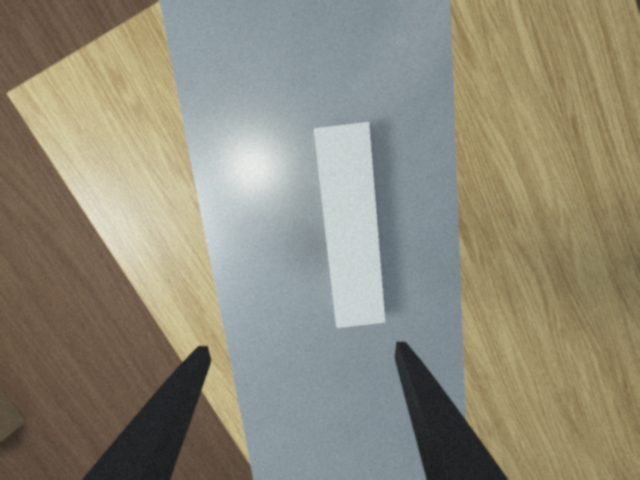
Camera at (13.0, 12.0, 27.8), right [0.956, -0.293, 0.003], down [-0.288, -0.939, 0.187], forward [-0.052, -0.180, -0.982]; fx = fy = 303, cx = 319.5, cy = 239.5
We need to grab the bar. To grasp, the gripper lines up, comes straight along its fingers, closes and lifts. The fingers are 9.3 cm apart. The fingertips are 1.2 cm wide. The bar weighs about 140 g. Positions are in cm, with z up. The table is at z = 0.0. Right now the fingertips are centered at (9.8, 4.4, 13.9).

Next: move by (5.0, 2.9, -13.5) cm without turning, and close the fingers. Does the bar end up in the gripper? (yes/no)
yes

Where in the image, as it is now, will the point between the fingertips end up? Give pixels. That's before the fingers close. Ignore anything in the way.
(352, 227)
